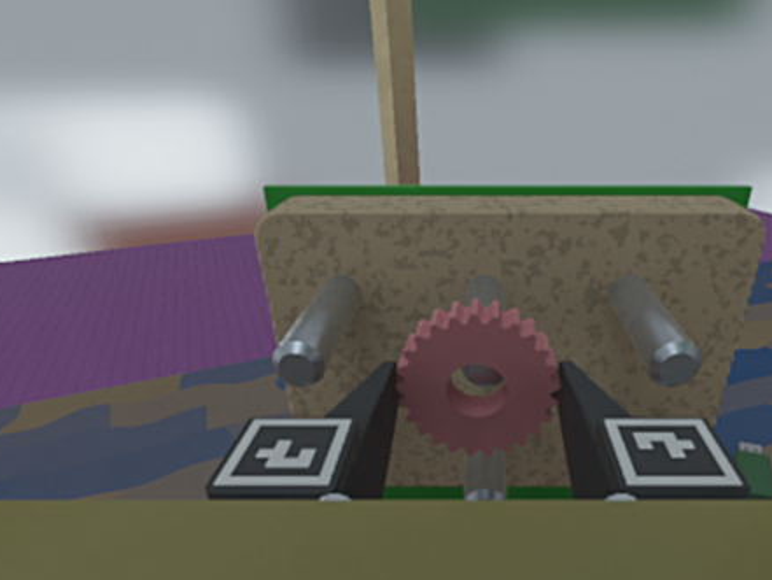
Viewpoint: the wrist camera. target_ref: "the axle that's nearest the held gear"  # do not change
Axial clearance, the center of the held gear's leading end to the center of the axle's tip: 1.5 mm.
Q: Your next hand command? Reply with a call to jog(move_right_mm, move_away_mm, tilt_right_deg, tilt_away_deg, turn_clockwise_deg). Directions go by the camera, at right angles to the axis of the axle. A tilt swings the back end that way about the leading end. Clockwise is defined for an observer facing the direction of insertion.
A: jog(2.0, 0.0, 3, 0, 0)
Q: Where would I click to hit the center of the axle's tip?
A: (487,368)
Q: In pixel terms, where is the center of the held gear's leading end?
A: (478,372)
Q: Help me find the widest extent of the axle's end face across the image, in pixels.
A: 36 px
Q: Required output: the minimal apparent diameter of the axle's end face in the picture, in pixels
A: 31 px
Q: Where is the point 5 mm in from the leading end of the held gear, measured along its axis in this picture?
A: (477,382)
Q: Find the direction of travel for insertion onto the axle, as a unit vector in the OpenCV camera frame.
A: [0.00, -0.51, 0.86]
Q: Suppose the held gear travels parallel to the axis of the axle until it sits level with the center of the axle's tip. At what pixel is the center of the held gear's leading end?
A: (478,369)
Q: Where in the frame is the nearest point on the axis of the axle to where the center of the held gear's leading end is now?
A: (487,371)
